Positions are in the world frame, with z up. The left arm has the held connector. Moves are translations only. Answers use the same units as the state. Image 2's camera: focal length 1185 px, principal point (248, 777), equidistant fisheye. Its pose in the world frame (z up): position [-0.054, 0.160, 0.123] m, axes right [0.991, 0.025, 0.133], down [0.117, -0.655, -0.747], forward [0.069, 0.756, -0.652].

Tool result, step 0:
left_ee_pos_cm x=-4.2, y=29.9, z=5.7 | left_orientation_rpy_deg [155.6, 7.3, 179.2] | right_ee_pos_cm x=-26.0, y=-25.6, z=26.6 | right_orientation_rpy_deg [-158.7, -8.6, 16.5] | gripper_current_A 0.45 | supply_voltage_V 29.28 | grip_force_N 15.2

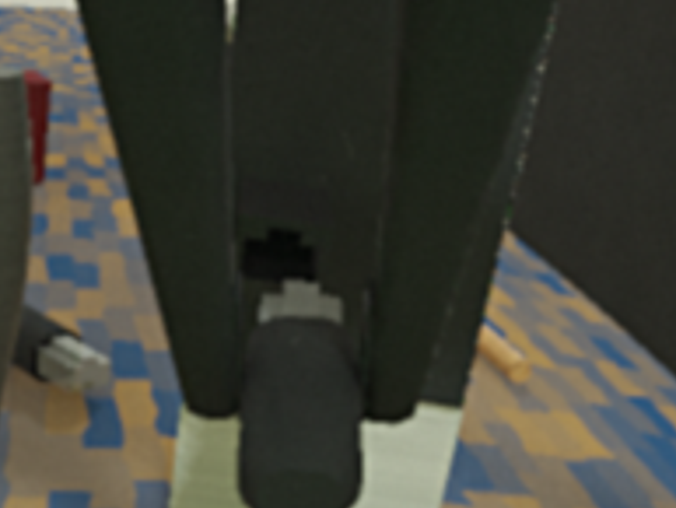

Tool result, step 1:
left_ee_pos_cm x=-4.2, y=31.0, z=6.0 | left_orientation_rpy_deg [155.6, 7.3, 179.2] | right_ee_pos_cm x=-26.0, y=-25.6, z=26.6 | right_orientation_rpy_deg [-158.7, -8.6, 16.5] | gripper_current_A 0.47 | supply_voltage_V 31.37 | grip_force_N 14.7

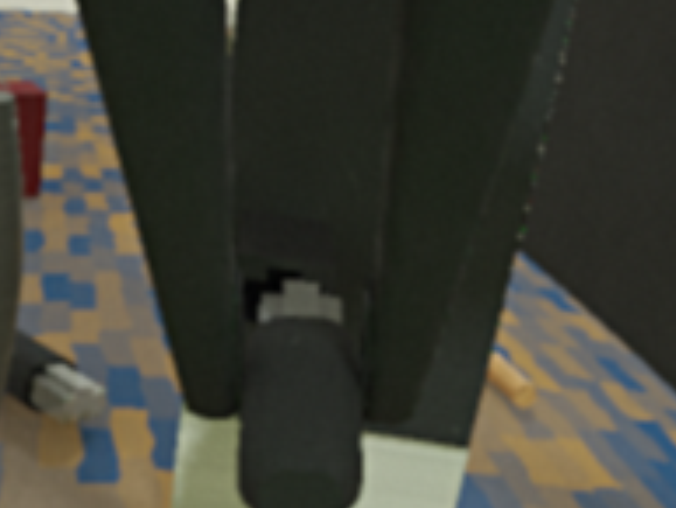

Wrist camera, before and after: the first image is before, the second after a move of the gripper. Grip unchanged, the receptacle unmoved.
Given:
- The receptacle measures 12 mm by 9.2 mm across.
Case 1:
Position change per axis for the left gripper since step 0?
x=0.0, y=1.1, z=0.3
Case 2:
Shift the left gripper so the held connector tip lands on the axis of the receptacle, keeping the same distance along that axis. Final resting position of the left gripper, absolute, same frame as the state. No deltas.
x=-4.5, y=31.0, z=6.1
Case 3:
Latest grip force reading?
14.7 N
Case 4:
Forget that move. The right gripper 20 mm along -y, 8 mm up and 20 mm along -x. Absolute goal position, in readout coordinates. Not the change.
x=-28.0, y=-27.6, z=27.4
